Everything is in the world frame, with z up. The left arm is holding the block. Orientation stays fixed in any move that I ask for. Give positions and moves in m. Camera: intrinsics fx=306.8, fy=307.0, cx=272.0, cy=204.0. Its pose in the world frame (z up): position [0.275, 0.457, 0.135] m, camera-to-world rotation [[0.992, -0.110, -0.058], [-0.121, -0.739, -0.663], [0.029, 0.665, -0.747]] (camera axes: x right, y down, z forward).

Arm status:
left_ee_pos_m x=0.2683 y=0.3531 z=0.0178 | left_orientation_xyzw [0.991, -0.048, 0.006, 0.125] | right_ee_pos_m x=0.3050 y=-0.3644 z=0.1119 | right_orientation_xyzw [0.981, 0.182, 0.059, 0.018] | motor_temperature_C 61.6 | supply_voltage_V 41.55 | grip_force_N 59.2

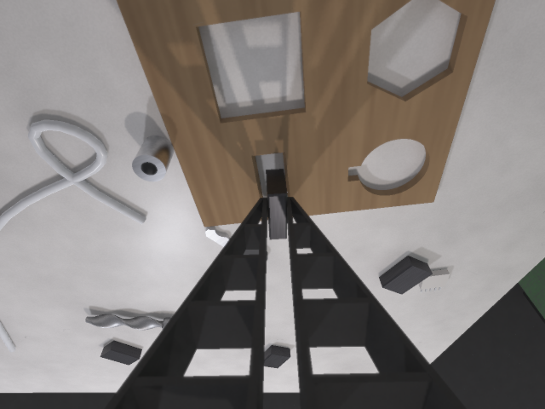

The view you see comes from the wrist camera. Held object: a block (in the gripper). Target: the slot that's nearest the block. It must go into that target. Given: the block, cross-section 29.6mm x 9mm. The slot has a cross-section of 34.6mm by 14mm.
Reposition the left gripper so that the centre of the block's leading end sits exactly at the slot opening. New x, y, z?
x=0.2676 y=0.3575 z=0.0161
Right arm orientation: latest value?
[0.981, 0.182, 0.059, 0.018]
